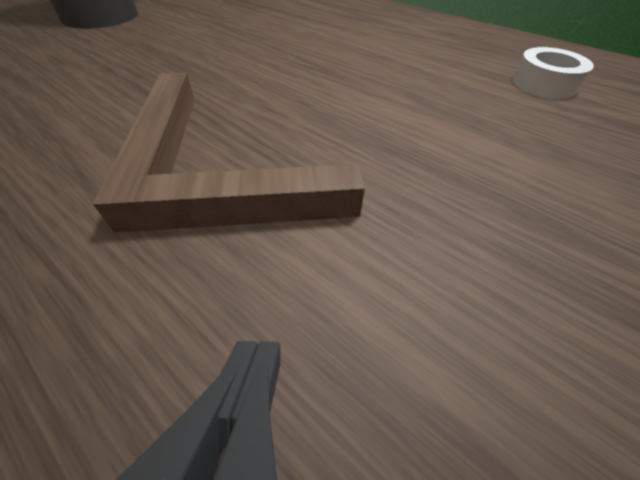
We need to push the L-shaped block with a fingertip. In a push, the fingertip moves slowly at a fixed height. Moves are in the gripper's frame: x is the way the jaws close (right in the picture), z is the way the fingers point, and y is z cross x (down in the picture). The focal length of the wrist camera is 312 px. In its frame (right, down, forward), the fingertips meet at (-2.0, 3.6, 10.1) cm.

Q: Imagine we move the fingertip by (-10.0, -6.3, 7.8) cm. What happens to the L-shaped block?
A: It slides, and turns clockwise by about 25° (seen from above).
